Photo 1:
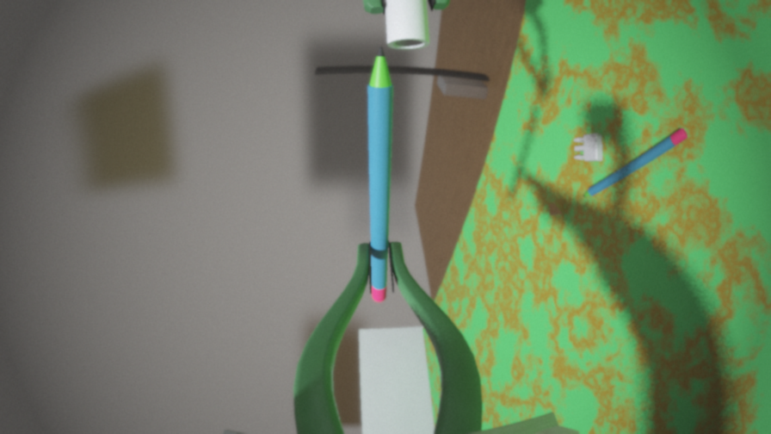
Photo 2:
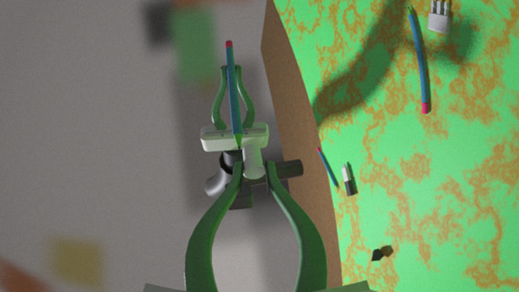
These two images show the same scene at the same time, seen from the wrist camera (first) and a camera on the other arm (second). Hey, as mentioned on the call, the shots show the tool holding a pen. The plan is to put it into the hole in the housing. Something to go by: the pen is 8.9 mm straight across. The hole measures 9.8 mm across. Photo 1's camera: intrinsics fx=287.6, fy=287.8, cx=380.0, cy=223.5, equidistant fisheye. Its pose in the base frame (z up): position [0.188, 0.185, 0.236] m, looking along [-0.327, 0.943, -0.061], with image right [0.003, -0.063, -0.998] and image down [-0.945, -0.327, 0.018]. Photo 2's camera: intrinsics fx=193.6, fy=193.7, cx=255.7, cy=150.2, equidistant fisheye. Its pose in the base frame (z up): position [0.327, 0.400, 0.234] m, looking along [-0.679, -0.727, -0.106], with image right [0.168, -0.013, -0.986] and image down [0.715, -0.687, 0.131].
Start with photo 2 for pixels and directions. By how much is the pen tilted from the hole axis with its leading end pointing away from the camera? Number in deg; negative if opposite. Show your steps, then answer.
Leading end at [239, 150]
50 mm back along its center line: [234, 101]
If it were straight, that would be at [236, 115]
The difference has a component of 16.4 px closer to the camera
At about 0.84 px/mm, that's 16.4 / 0.84 = 19.5 mm
Its rear end leans asin(19.5 / 50) = 23° that way, so its leading end points farther from the camera
So: 23
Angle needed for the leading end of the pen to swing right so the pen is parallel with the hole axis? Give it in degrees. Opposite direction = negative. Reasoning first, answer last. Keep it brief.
Leading end at [239, 150]
50 mm back along its center line: [234, 101]
If it were straight, that would be at [236, 115]
The difference has a component of 0.4 px left
At about 1.02 px/mm, that's 0.4 / 1.02 = 0.4 mm
Its rear end leans asin(0.4 / 50) = 0° that way
So: 0
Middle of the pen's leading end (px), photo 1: [380, 46]
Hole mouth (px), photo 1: [408, 44]
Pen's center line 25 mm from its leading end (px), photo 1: [380, 113]
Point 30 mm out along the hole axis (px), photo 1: [411, 127]
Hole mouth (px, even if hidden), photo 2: [251, 149]
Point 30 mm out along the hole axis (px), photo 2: [247, 126]
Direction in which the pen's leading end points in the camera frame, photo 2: [0.14, 0.93, -0.34]
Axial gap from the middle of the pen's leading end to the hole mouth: 1.2 mm
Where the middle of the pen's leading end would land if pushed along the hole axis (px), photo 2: [239, 151]
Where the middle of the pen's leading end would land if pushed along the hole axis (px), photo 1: [380, 43]
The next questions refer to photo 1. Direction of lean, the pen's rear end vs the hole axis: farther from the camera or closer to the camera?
Farther
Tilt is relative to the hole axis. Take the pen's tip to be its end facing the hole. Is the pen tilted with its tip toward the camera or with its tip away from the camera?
It's tilted 23° with its tip toward the camera.
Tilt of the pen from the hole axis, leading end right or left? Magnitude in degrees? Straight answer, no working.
4° right
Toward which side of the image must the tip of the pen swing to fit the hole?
Left
